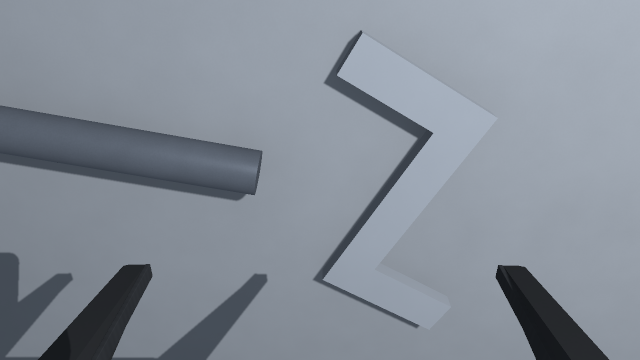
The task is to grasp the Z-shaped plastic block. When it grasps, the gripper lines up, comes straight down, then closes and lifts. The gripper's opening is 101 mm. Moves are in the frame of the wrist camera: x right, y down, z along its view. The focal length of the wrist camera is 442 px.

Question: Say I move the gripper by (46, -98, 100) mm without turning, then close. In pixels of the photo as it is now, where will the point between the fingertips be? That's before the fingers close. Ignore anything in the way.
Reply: (410, 42)

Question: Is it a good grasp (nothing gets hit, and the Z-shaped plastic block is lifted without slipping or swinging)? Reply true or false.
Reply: false
